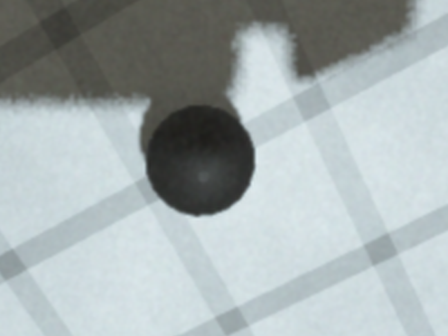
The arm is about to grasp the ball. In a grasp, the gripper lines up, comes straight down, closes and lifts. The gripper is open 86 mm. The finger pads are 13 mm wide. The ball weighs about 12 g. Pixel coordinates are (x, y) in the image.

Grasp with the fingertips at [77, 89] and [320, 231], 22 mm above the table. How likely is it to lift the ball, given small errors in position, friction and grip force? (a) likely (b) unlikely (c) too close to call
c
